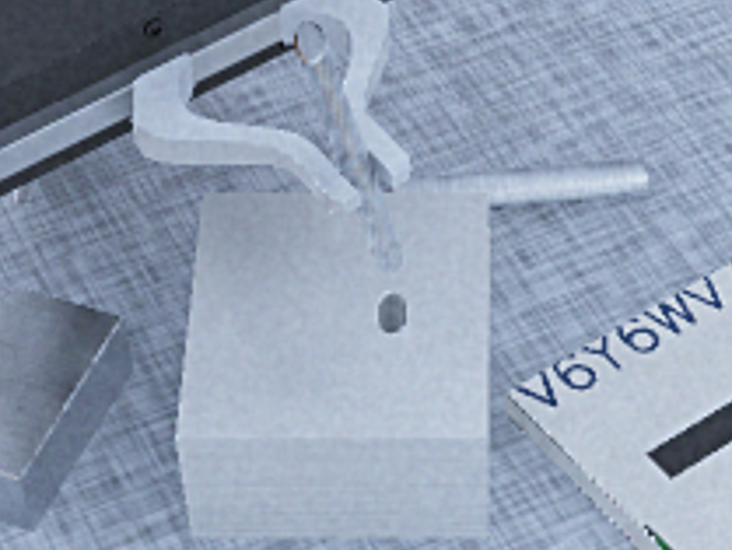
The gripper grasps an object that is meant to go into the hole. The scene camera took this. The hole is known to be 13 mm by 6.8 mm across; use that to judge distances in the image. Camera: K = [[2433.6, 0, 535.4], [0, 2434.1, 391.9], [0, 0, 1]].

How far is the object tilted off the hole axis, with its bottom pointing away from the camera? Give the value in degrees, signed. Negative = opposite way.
3
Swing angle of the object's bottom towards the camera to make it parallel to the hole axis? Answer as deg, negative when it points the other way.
3
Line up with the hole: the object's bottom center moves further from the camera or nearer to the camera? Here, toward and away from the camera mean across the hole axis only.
further
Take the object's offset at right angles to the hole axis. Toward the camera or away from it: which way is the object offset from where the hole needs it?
Toward
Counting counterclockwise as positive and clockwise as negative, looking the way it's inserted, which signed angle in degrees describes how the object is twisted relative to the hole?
12°
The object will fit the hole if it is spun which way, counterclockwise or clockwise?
clockwise
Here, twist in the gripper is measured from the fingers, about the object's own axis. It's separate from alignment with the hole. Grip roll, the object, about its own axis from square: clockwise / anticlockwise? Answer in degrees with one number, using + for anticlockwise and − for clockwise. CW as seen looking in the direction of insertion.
-26
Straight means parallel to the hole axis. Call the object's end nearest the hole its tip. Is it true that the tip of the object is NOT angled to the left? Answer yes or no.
yes
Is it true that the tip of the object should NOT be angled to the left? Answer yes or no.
no
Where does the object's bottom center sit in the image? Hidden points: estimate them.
(388, 255)
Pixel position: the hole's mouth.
(392, 311)
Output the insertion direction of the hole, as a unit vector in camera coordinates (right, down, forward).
[-0.01, 0.65, 0.76]
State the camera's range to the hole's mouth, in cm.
57.9 cm
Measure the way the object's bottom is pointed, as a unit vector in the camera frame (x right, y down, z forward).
[0.18, 0.58, 0.79]
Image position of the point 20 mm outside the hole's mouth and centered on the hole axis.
(388, 253)
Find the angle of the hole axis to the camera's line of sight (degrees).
42 degrees
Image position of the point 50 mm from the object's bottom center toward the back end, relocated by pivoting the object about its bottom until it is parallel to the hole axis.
(379, 90)
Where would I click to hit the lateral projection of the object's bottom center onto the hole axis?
(387, 222)
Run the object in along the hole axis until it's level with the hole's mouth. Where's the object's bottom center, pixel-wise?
(393, 344)
